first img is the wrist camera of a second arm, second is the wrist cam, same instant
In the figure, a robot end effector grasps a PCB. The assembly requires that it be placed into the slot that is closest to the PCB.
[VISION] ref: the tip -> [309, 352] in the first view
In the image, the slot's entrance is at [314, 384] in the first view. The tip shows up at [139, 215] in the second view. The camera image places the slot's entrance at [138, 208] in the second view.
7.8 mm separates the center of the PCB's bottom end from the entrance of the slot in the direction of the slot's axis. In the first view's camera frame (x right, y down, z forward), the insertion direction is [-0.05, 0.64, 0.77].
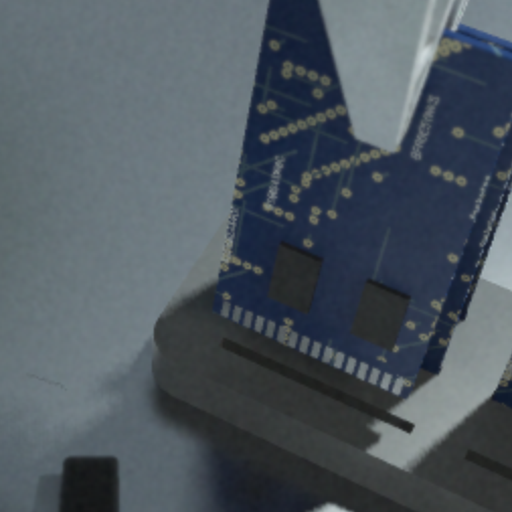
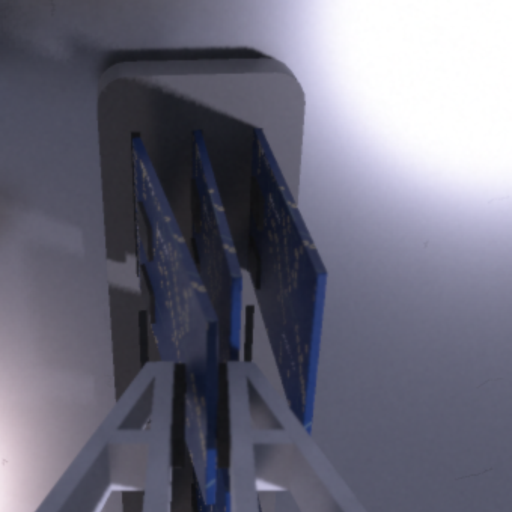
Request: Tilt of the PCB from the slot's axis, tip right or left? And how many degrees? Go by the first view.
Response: left, 2°
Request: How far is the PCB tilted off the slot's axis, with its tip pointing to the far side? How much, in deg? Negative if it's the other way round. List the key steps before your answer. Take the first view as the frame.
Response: Tip at [309, 352]
30 mm back along its center line: [345, 218]
If it were straight, that would be at [334, 233]
The difference has a component of 17.6 px to the far side
At about 5.27 px/mm, that's 17.6 / 5.27 = 3.3 mm
Its tail end leans asin(3.3 / 30) = 6° that way, so its tip points to the near side
=> -6
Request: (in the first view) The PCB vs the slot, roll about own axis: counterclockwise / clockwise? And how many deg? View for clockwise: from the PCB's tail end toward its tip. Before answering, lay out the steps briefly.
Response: Across its tip, its midline runs from [214, 309] to [408, 397]
Matched to the slot, that would run from [214, 309] to [408, 397]
So it's rolled about 0°
=> 0°
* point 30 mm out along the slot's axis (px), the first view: [340, 272]
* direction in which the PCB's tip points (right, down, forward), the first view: [-0.11, 0.71, 0.70]
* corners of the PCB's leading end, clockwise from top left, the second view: [132, 137], [140, 137], [146, 285], [139, 286]
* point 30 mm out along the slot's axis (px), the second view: [144, 279]
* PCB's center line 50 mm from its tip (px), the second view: [189, 357]
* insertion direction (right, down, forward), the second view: [-0.10, -0.54, 0.84]
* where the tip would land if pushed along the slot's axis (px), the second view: [138, 199]
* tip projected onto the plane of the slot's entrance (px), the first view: [303, 379]
